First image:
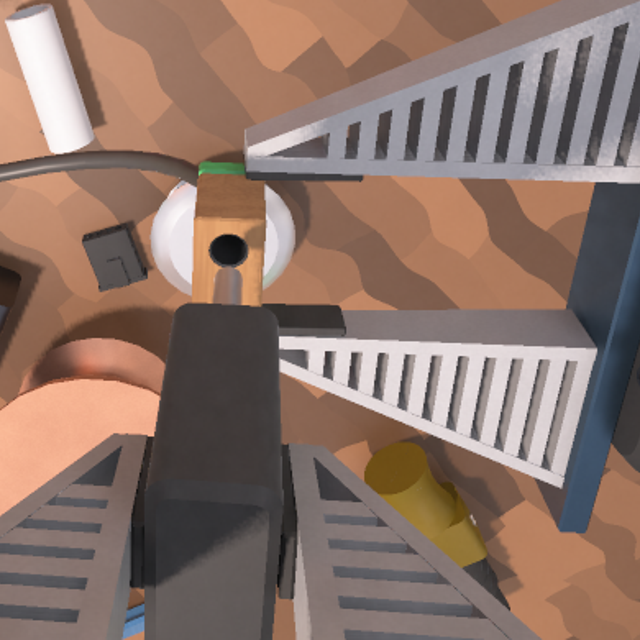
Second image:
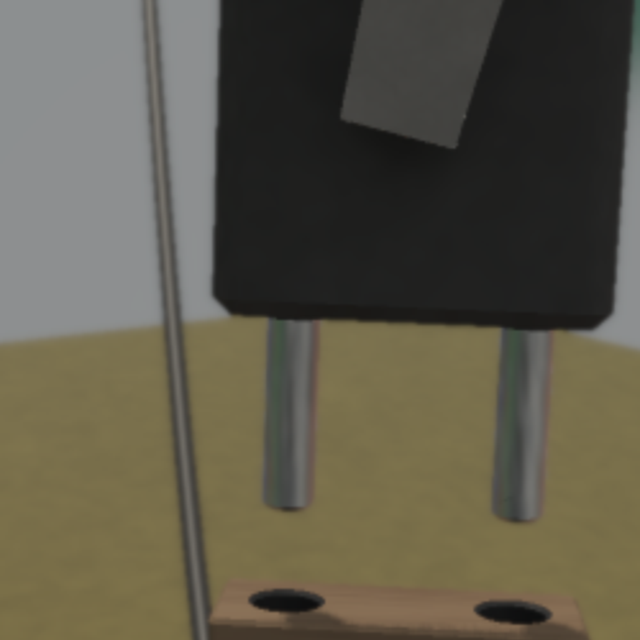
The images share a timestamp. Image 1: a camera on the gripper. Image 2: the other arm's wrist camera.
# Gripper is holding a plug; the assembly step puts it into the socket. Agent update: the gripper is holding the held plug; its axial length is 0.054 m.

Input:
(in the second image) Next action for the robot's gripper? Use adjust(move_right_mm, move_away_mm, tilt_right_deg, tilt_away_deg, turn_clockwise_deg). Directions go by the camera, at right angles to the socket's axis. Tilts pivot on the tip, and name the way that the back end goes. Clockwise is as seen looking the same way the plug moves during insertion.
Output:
adjust(0.1, 0.1, 0, -1, 0)
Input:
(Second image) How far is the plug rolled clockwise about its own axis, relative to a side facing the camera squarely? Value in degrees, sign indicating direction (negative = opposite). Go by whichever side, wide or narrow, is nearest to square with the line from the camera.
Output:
0.0
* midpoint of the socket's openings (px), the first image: [226, 300]
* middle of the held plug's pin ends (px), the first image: [226, 327]
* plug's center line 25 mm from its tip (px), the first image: [220, 430]
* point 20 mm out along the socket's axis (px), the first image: [224, 372]
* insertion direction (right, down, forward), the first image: [0.08, -0.44, 0.89]
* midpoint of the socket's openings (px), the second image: [399, 606]
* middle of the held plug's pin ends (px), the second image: [401, 512]
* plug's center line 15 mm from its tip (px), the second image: [409, 333]
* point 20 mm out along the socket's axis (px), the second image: [408, 370]
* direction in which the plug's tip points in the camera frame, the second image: [-0.04, 0.99, 0.15]
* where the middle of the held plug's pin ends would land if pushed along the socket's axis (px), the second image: [397, 606]
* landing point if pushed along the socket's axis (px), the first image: [227, 300]
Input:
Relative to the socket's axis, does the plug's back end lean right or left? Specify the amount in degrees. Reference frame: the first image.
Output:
1.0° left
